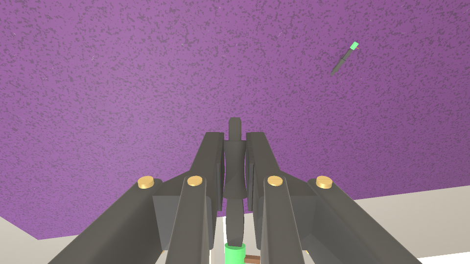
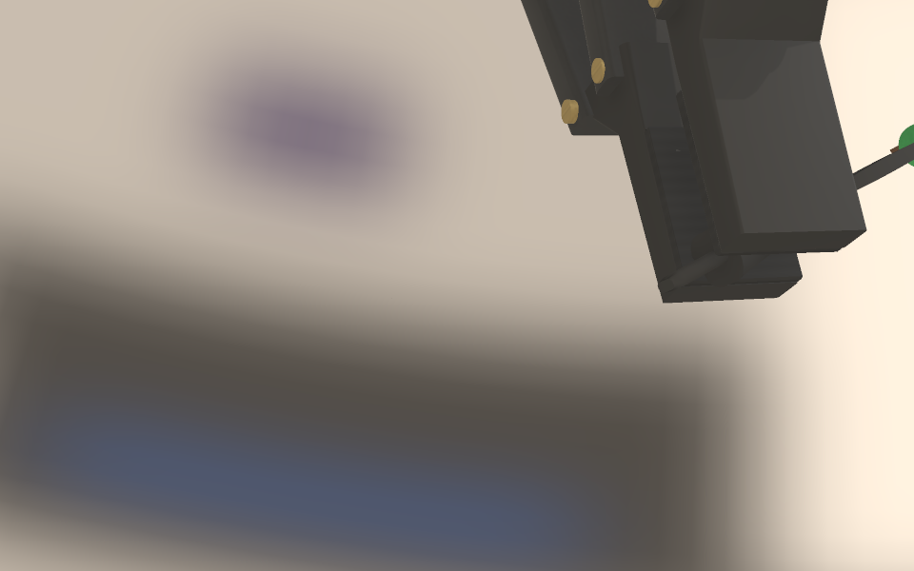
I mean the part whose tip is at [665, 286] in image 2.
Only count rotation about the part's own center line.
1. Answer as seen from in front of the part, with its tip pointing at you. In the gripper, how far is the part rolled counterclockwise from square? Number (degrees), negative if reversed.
-10
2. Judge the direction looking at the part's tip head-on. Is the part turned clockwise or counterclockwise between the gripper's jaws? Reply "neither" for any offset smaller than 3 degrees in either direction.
Clockwise
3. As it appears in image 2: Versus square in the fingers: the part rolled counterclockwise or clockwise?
Clockwise
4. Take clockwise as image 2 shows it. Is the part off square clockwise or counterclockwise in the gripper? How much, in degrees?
Clockwise, 10 degrees
